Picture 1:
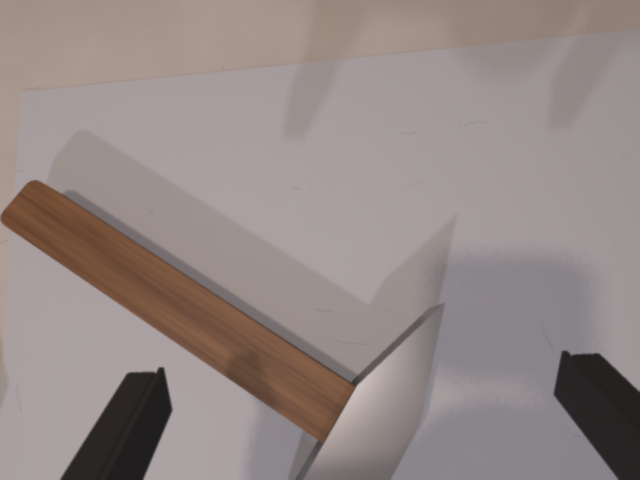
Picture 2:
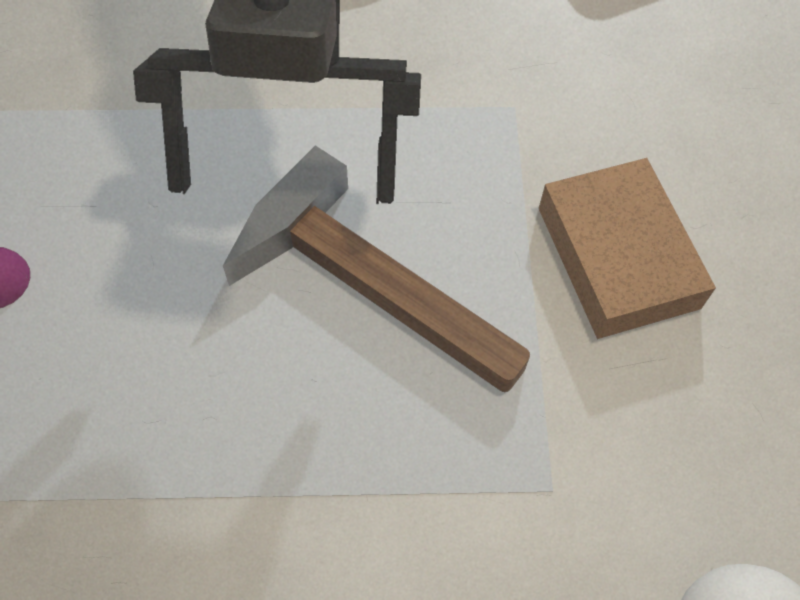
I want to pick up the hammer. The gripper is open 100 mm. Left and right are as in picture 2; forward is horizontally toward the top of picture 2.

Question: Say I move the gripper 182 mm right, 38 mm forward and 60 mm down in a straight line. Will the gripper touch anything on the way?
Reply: Yes.
